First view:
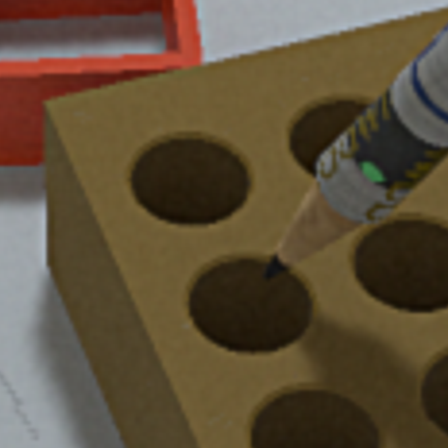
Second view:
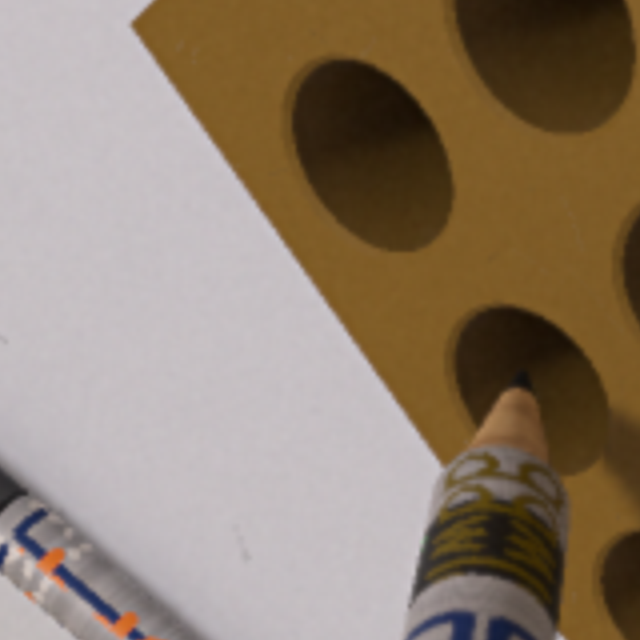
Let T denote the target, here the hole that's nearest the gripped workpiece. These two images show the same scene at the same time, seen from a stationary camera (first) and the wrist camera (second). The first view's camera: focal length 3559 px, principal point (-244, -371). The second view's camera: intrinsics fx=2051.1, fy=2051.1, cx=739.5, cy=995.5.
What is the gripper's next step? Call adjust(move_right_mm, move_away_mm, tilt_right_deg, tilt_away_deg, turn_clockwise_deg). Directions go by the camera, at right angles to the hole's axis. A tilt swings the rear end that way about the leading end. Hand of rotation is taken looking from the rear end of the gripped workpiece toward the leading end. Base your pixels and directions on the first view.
adjust(-1.9, -2.9, -28, 4, 0)
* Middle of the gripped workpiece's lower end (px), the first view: (266, 276)
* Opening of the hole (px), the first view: (250, 302)
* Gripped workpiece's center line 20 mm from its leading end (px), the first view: (345, 194)
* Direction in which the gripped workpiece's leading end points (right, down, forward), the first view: [-0.40, 0.63, 0.66]
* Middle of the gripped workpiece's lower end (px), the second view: (523, 375)
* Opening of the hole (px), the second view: (527, 397)
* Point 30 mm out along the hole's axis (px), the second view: (321, 580)
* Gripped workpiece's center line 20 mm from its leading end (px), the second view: (503, 496)
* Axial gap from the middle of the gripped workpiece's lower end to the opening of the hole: 1.8 mm
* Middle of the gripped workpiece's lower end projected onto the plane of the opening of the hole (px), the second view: (534, 365)
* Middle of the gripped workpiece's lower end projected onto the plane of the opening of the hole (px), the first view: (265, 286)

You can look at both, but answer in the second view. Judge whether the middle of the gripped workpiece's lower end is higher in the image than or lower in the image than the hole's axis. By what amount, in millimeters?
1.6 mm higher

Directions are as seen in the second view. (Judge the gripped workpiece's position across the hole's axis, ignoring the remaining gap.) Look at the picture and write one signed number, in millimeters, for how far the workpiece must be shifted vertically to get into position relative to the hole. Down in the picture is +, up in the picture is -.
+1.6 mm
